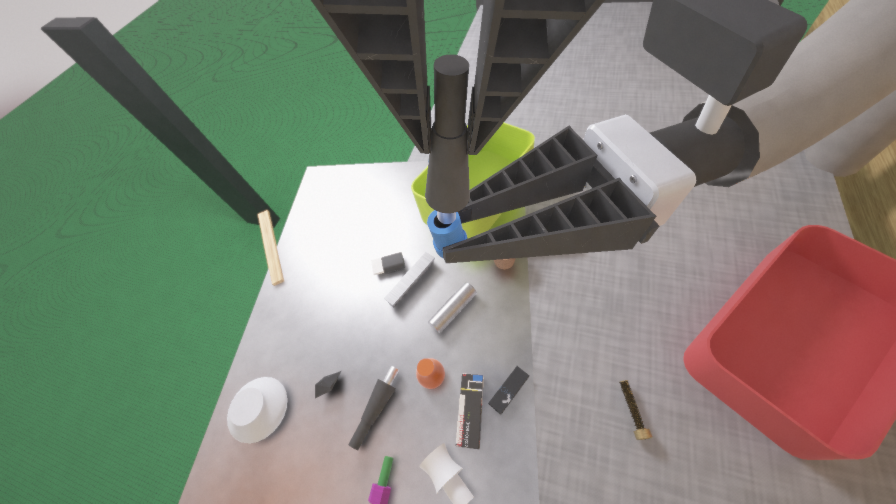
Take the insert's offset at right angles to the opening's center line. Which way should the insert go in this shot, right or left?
It should go left.
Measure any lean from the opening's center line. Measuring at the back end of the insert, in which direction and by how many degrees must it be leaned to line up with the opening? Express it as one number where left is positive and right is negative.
+11°
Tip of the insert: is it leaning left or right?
Left.
